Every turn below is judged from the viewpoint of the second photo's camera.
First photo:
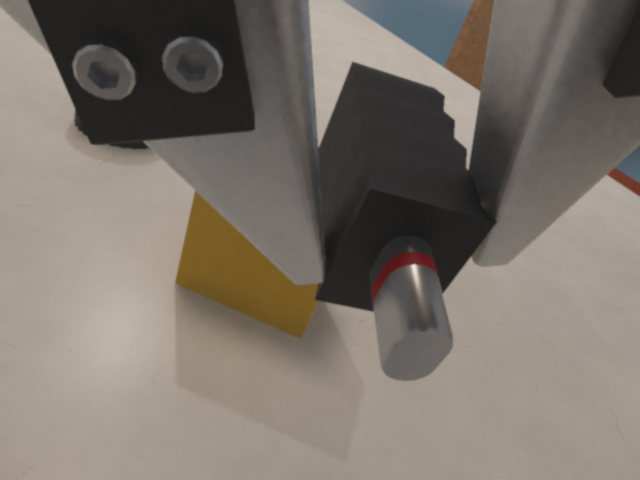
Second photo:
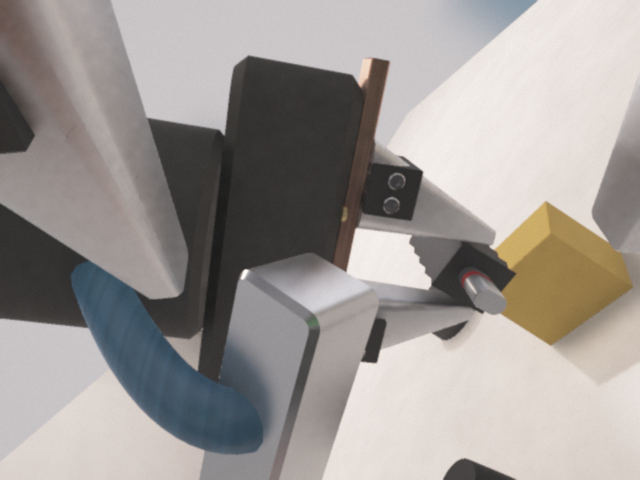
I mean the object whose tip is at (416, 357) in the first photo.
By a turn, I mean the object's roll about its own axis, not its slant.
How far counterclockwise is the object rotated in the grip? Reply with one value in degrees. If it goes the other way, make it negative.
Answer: -22
